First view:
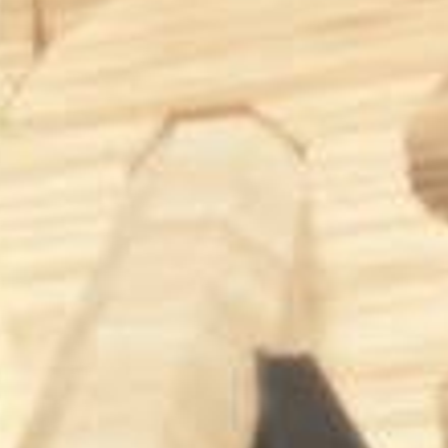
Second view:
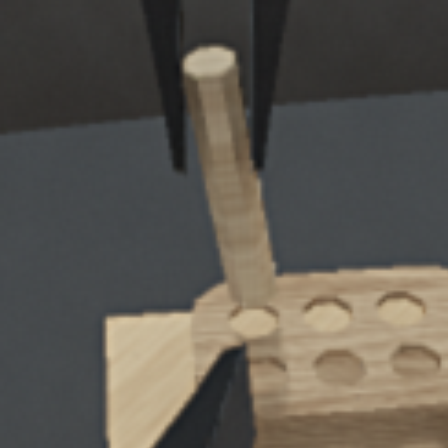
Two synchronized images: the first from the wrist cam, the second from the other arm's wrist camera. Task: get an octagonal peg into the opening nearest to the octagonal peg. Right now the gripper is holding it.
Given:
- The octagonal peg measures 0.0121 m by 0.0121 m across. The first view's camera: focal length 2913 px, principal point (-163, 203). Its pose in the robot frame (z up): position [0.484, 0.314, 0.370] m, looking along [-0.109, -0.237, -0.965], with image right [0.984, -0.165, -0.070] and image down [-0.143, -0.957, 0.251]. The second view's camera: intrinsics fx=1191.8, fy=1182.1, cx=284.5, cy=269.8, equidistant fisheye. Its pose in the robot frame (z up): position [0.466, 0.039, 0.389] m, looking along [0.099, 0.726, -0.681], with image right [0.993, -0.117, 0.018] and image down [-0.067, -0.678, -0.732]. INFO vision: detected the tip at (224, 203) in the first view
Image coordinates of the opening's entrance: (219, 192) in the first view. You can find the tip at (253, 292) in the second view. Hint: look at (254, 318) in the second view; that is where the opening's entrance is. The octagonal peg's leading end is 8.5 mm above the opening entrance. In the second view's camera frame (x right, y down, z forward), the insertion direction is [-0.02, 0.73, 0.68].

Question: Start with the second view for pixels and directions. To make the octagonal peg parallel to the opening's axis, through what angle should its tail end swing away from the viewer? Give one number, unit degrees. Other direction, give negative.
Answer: 0.6

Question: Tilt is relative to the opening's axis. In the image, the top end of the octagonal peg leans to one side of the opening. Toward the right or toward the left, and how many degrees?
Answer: Toward the left, 8.0°

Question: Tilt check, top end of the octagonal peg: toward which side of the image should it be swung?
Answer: Right

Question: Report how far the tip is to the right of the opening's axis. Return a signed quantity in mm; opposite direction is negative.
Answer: -0.1

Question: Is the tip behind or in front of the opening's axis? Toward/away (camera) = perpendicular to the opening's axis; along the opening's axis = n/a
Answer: behind

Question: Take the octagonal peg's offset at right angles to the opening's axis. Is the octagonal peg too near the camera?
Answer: No
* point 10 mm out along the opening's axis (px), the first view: (228, 227)
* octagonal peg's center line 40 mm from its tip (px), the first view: (166, 391)
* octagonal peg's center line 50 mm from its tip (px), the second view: (224, 142)
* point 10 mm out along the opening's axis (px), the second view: (254, 291)
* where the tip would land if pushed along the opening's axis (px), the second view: (253, 315)
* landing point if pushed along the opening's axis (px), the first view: (217, 173)

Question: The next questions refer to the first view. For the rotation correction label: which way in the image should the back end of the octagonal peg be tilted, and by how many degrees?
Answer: Right, 7.9°

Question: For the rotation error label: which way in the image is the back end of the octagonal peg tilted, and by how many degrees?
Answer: Left, 7.9°
